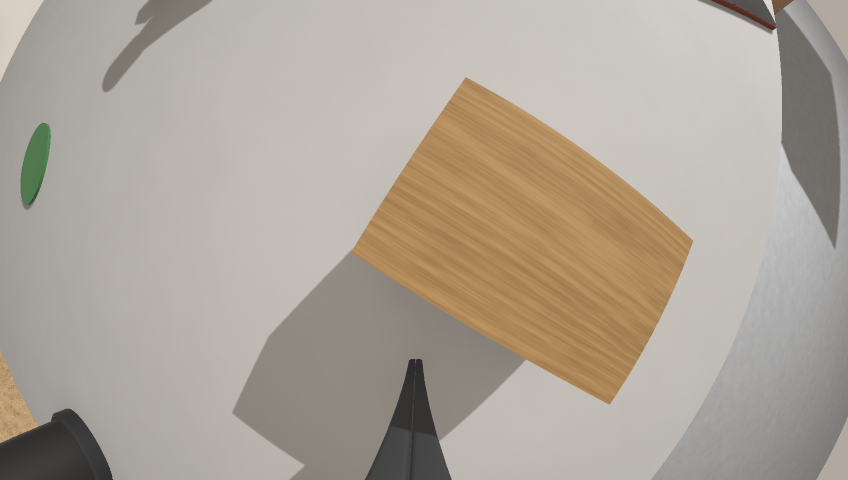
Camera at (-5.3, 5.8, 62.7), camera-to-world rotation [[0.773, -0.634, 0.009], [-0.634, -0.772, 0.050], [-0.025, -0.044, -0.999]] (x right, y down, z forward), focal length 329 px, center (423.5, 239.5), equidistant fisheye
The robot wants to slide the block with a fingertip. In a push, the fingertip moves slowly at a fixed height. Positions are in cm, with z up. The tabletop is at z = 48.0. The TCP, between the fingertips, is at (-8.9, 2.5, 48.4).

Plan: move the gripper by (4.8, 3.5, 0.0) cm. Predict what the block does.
It slides, and turns clockwise by about 25° (seen from above).

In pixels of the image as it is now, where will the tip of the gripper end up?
(450, 236)

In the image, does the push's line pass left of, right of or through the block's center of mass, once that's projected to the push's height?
Left of it
